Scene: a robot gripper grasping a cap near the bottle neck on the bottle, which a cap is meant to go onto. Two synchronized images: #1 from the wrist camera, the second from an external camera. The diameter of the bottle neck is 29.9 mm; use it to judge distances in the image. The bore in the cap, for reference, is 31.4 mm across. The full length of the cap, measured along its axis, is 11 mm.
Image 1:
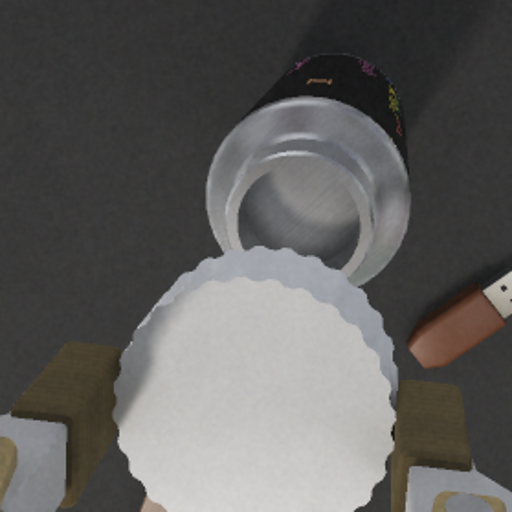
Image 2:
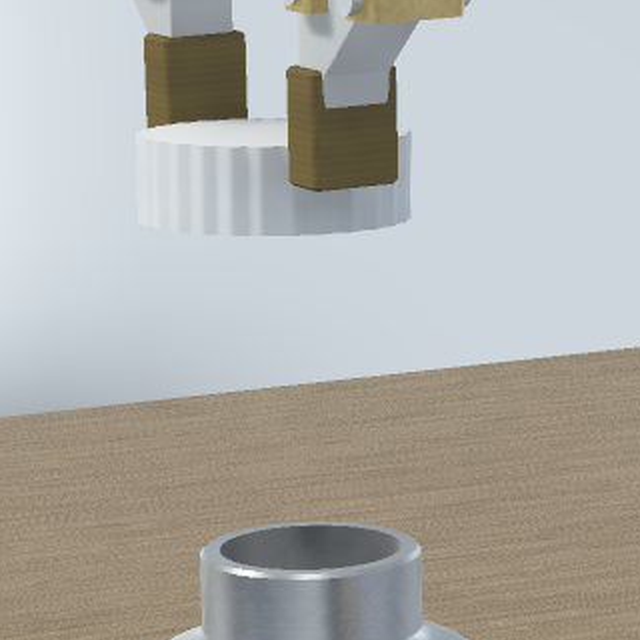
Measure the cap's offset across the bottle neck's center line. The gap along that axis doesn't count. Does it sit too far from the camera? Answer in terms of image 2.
No.
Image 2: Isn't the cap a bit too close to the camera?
Yes
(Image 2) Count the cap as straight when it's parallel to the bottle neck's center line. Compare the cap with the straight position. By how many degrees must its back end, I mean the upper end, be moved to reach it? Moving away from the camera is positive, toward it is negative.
-2.2°
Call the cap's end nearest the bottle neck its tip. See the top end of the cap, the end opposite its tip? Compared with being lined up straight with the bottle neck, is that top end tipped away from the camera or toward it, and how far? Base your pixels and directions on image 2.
Away from the camera, 2.2 degrees.
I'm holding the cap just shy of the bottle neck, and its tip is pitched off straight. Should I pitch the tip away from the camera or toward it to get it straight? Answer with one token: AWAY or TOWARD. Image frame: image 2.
AWAY
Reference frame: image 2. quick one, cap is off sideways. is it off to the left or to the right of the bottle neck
to the left
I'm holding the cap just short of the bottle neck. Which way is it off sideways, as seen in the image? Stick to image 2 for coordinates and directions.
Left.
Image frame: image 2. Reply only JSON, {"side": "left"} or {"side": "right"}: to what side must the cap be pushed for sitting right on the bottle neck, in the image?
{"side": "right"}
